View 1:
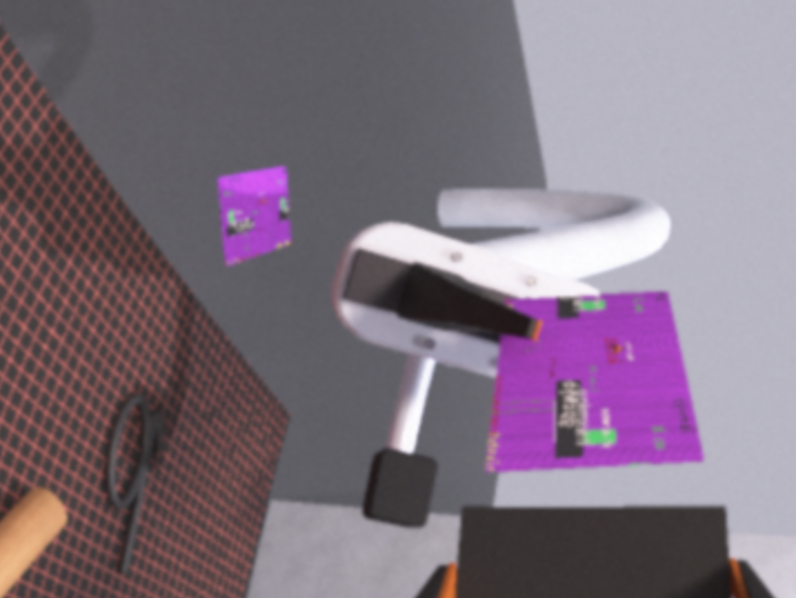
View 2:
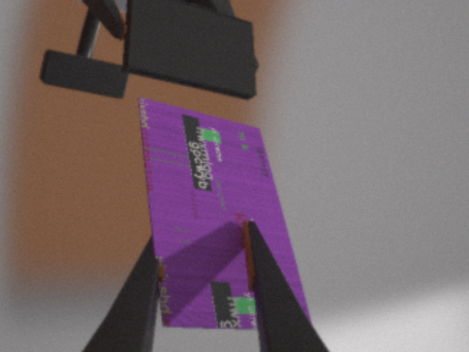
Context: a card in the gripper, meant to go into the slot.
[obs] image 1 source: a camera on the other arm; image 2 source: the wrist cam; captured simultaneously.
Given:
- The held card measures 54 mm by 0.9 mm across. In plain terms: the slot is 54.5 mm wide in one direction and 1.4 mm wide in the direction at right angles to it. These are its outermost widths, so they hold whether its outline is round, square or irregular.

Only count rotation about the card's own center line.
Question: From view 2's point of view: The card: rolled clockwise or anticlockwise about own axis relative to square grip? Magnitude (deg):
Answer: Clockwise, 30 deg
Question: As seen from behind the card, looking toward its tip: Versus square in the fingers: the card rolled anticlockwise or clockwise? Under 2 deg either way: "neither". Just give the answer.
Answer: Clockwise
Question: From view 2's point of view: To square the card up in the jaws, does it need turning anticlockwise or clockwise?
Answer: Anticlockwise
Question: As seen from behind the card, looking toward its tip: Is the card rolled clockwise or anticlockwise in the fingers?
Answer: Clockwise
